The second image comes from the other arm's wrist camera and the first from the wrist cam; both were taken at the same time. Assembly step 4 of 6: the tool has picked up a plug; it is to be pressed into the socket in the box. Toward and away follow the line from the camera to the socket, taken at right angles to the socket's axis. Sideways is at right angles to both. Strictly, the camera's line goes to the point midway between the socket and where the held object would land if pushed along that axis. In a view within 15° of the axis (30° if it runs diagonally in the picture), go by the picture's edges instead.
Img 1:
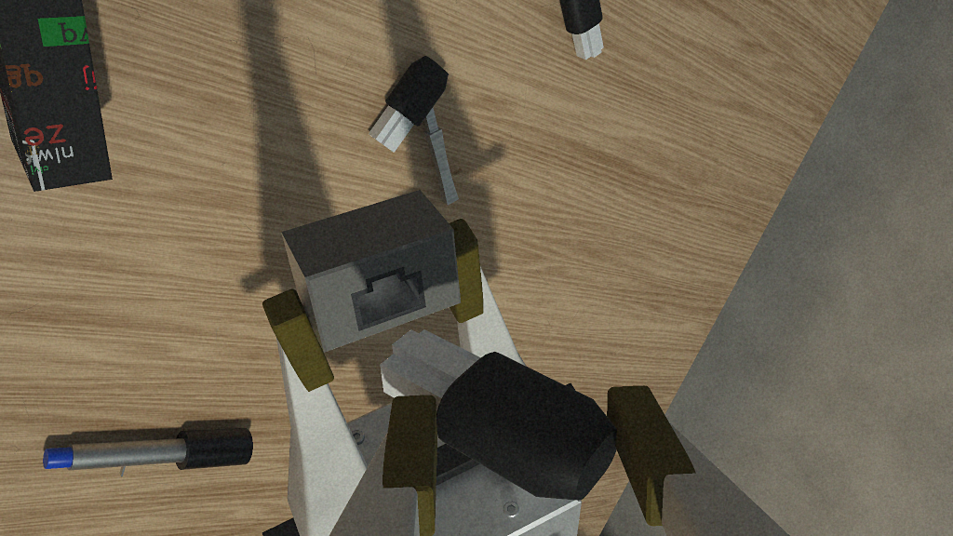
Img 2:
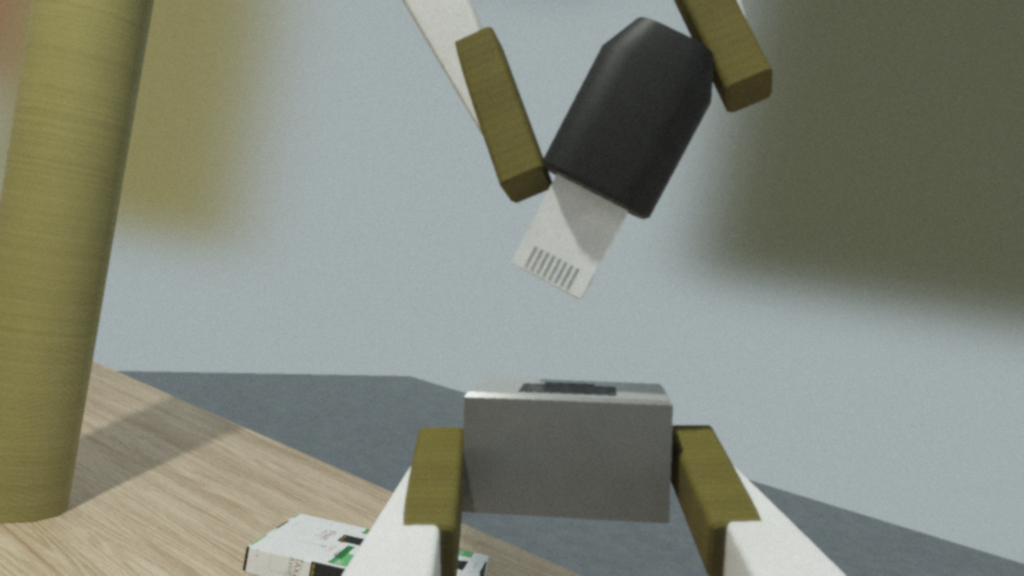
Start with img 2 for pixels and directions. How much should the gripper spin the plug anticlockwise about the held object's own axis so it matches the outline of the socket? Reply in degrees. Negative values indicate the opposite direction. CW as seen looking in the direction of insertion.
+3
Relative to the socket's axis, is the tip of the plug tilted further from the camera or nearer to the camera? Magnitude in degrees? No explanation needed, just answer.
2 degrees further
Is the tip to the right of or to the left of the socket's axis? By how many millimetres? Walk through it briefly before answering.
Tip at (547, 281), socket at (568, 389)
Gap along the axis ≈ 16.3 mm
Pushed straight in, it lands at (544, 388)
Its miss has a component of 24.4 px to the left
Scale that way ≈ 6.6 px/mm
Offset = 24.4 / 6.6 = 3.7 mm
Answer: 3.7 mm left
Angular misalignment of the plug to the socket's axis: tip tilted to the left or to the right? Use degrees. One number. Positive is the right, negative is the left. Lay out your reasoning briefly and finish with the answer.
Tip at (547, 281)
30 mm back along its center line: (641, 103)
If it were straight, that would be at (553, 82)
The difference has a component of 88.5 px to the right
At about 6.71 px/mm, that's 88.5 / 6.71 = 13.2 mm
Its tail end leans asin(13.2 / 30) = 26° that way, so its tip points to the left
Answer: -26
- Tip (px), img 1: (403, 359)
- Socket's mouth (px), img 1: (389, 300)
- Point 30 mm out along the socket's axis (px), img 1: (453, 399)
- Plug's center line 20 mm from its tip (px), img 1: (491, 407)
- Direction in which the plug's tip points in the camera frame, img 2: [-0.46, 0.88, 0.07]
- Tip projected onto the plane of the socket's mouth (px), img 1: (372, 308)
